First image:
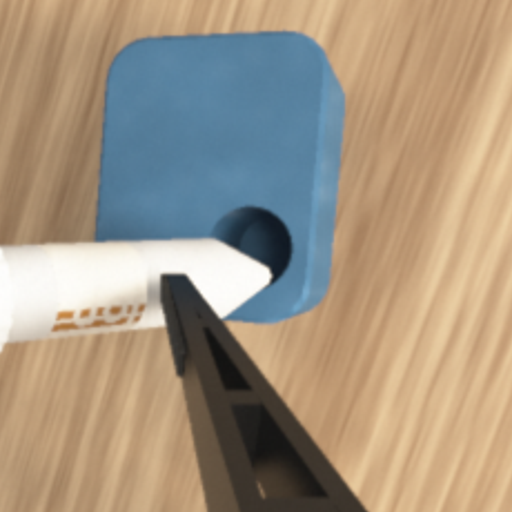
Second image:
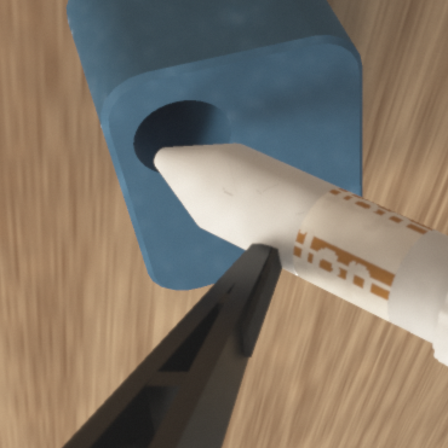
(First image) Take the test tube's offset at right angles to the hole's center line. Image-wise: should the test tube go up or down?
Up

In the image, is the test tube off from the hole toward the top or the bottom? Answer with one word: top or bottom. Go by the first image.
bottom

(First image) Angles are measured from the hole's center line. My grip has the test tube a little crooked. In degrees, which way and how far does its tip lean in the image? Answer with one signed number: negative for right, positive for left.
-34°

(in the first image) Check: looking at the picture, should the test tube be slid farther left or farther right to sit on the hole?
Farther left

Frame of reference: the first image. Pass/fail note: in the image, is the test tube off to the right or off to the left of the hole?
Off to the right

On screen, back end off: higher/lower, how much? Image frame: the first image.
Lower, 3°

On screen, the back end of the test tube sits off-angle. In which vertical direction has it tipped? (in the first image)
Down

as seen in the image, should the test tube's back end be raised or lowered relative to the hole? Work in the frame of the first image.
it should be raised.
